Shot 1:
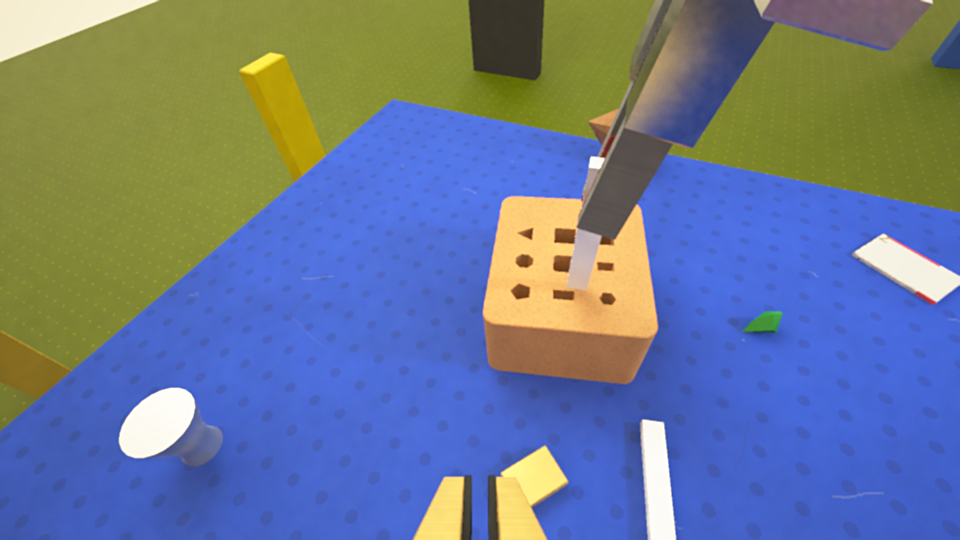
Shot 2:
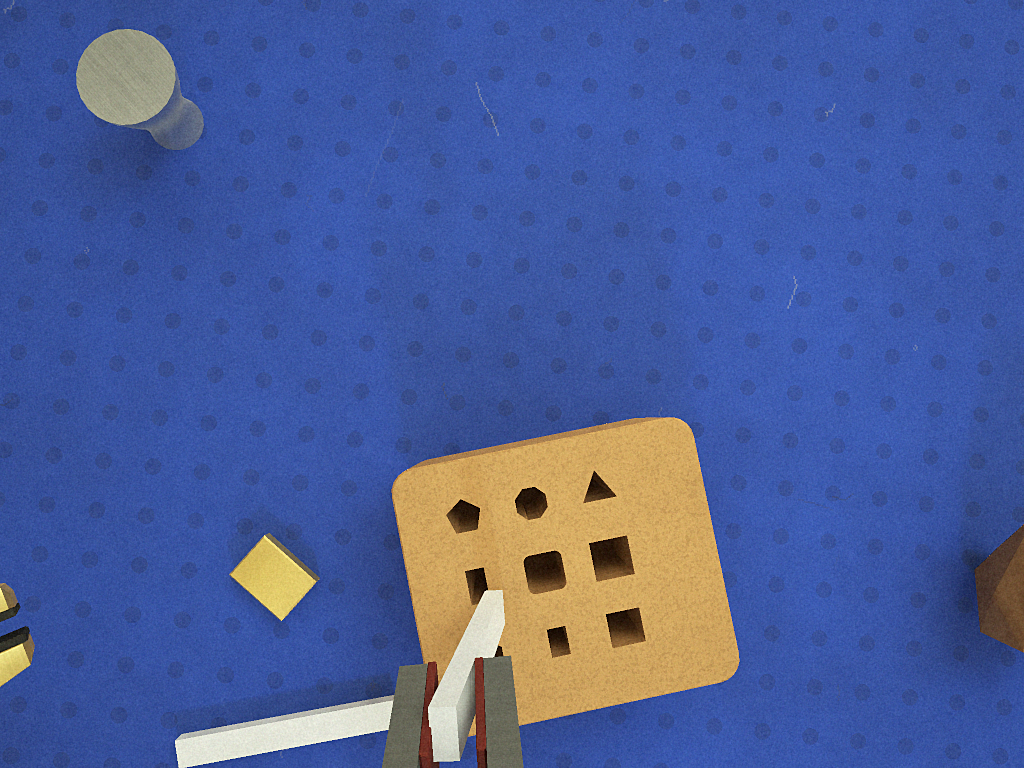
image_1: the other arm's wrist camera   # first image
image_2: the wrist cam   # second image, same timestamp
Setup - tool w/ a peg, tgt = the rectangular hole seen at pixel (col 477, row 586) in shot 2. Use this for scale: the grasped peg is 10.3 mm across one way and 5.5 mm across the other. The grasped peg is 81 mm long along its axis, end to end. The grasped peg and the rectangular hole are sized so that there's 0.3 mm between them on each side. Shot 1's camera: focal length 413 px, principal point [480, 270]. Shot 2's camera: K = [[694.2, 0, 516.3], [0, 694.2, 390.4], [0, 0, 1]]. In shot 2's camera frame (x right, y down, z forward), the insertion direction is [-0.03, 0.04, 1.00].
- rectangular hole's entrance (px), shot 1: [563, 295]
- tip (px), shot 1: [577, 284]
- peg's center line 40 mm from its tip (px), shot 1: [588, 236]
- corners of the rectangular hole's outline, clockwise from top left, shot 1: [553, 289], [574, 291], [574, 300], [552, 298]
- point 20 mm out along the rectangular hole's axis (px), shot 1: [567, 270]
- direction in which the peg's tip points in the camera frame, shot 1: [0.08, 0.55, 0.83]
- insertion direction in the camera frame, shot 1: [0.06, 0.64, 0.76]
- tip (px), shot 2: [495, 607]
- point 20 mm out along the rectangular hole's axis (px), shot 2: [475, 603]
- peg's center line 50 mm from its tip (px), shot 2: [469, 670]
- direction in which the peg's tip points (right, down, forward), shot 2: [0.09, 0.01, 1.00]
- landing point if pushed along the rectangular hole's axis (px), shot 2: [495, 603]
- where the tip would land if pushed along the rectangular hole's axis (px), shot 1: [576, 289]

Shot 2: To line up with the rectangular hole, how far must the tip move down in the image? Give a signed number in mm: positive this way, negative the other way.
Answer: -5

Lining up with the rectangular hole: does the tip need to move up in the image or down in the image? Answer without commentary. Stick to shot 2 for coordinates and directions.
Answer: up

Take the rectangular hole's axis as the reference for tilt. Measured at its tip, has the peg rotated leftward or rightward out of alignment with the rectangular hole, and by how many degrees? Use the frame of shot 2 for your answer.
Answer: Rightward, 6.7°

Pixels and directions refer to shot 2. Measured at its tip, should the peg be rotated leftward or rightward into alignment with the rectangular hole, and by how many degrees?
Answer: Leftward, 6.7°

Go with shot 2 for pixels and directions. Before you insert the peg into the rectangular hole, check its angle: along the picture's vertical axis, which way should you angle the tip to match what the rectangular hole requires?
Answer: Down

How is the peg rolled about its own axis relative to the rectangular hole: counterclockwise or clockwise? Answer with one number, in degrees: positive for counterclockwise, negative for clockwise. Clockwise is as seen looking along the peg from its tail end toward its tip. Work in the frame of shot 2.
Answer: -7.0

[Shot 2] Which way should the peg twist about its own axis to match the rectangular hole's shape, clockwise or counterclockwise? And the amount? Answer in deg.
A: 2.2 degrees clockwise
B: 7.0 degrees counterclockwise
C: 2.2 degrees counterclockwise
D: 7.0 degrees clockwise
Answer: B
